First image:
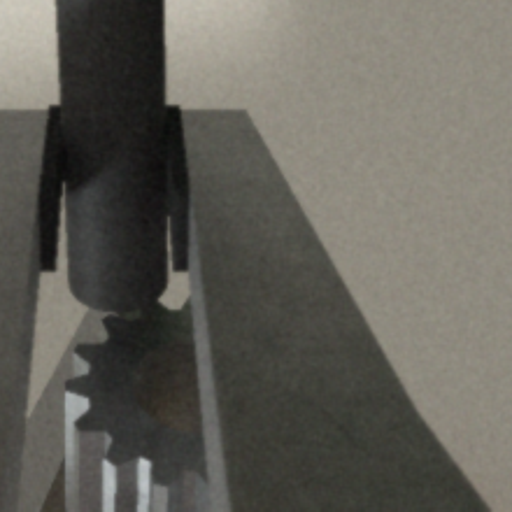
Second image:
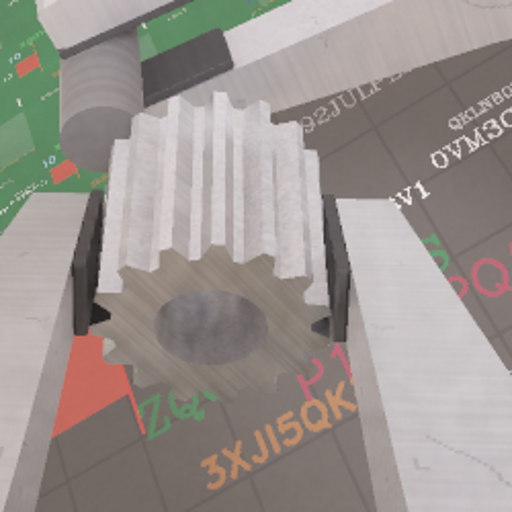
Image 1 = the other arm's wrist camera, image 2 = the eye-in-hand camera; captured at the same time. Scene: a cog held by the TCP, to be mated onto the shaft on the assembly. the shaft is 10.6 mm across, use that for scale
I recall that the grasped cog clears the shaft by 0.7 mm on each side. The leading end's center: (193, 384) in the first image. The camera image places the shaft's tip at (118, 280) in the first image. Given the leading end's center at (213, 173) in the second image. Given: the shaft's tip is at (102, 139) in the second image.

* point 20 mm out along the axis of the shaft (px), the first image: (122, 428)
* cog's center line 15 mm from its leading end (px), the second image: (211, 266)
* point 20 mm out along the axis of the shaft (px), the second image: (106, 261)
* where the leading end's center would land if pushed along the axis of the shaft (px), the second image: (210, 149)
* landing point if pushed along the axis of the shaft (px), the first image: (193, 349)

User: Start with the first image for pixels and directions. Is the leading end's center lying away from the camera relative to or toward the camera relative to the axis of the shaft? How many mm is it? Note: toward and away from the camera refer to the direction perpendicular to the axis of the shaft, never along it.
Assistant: toward, 11.1 mm

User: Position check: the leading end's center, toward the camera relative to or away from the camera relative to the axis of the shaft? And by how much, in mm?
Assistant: toward, 11.1 mm

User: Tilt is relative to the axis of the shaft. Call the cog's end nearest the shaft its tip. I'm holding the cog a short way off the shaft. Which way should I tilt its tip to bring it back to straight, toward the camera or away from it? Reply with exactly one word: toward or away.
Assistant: away

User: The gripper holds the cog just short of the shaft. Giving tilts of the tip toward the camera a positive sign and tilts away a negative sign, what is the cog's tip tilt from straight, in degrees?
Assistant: +6°

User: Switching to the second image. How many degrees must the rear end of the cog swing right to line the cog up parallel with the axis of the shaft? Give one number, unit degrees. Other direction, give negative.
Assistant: 6

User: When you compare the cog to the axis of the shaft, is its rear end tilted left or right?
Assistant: left
